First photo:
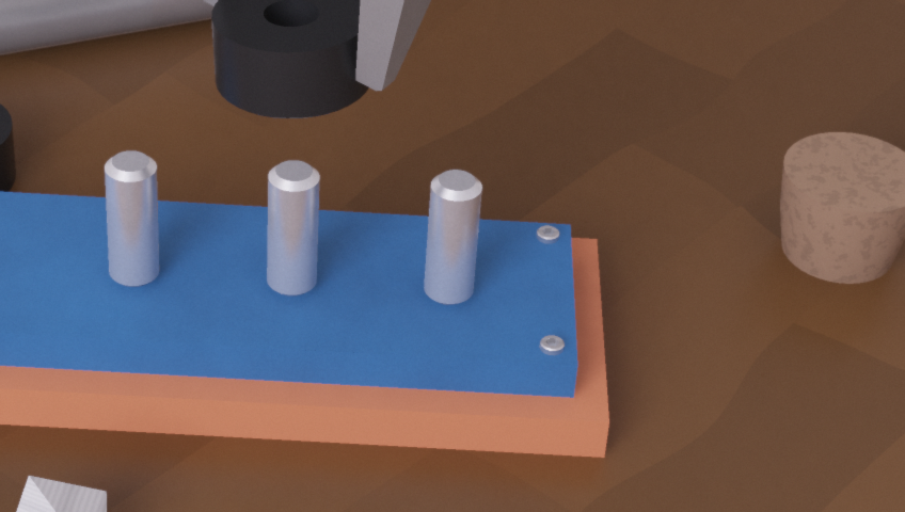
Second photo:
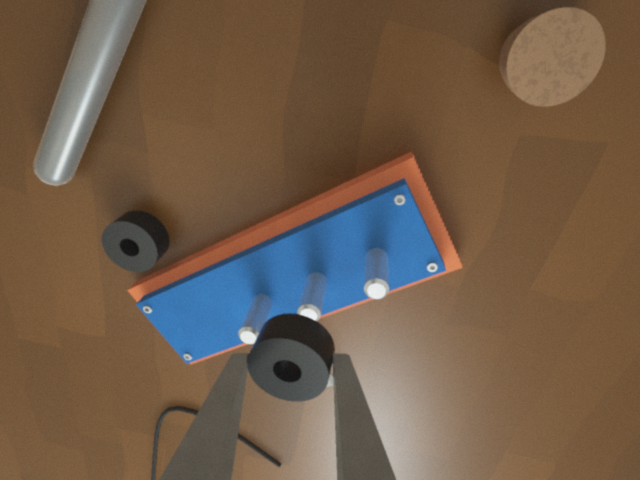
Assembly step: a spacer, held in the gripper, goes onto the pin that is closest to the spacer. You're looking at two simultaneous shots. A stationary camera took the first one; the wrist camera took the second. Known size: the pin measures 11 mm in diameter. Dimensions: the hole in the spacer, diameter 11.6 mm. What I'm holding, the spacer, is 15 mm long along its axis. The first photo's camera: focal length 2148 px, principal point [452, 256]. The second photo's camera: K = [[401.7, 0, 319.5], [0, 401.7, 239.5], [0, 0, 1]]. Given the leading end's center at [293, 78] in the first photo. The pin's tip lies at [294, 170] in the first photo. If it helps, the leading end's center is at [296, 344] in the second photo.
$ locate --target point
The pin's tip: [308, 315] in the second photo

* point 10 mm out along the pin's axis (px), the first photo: [294, 131]
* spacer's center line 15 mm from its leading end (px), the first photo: [291, 15]
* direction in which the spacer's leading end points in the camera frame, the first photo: [-0.01, 0.82, 0.57]
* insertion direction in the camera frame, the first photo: [-0.06, 0.80, 0.60]
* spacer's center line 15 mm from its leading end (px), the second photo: [287, 370]
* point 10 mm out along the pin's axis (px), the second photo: [305, 329]
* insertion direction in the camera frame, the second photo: [0.13, -0.46, 0.88]
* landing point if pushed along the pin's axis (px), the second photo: [304, 312]
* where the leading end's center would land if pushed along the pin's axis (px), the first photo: [292, 164]
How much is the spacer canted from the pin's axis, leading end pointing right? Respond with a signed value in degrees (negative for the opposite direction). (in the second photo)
3
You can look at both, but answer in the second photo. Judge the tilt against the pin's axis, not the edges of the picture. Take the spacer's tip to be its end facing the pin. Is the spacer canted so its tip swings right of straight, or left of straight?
Right
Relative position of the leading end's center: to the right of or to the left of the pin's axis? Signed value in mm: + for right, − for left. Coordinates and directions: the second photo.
-2
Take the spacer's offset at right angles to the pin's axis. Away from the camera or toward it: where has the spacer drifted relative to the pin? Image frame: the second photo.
Toward it
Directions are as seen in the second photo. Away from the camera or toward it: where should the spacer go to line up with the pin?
Away from it
